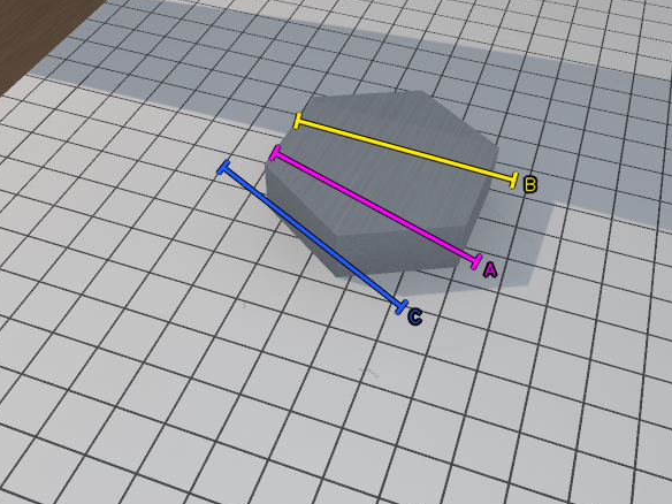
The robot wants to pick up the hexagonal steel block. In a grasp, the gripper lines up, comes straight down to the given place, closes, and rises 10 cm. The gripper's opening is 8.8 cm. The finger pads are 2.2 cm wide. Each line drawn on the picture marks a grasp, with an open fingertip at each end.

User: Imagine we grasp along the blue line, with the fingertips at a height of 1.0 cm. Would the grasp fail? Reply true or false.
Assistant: true
